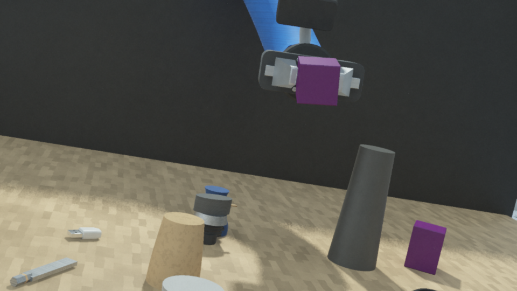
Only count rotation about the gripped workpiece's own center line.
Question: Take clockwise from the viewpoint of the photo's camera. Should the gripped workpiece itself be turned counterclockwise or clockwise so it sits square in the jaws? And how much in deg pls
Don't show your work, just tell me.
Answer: clockwise, 5°
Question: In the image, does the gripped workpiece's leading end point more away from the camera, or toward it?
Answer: toward
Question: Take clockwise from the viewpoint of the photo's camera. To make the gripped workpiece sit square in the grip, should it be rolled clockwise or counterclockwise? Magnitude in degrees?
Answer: clockwise, 5°
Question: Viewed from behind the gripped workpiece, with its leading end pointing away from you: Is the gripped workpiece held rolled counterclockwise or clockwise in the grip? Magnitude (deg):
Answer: clockwise, 5°
